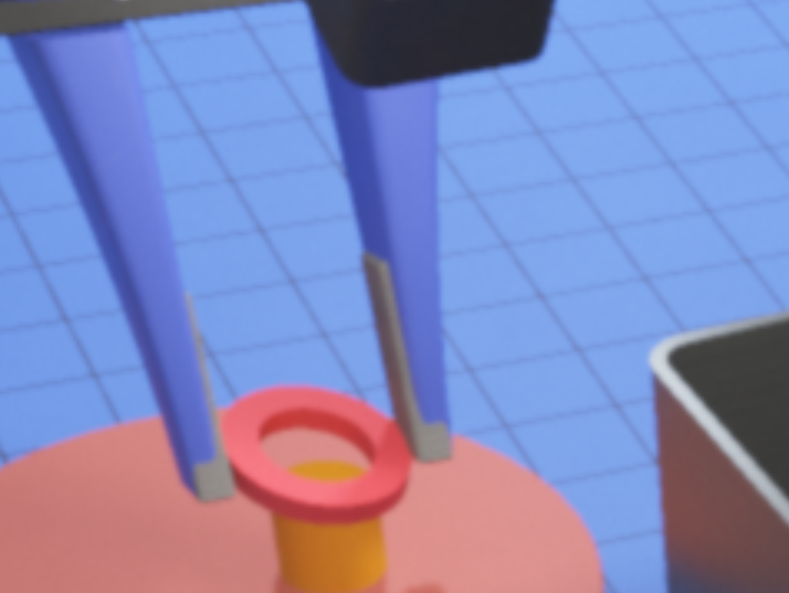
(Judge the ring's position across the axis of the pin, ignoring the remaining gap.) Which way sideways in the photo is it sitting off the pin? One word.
left

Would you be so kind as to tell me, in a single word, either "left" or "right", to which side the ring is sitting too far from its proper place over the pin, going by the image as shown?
left

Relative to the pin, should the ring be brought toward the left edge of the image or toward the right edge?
It should be brought toward the right edge.

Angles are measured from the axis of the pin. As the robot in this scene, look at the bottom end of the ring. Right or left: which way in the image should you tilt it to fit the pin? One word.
right

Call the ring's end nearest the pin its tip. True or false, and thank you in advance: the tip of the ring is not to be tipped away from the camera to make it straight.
True

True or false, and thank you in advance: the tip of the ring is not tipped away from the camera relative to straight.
False

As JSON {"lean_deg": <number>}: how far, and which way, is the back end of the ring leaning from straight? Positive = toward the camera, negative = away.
{"lean_deg": 8}
